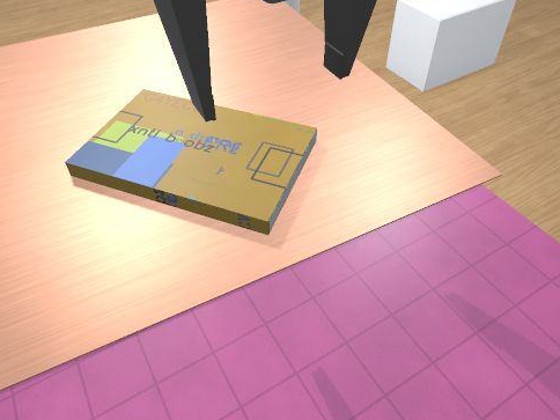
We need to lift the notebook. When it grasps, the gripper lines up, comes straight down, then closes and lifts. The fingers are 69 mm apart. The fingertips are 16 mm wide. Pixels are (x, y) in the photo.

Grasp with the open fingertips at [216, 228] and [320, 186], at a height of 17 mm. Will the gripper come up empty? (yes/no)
yes
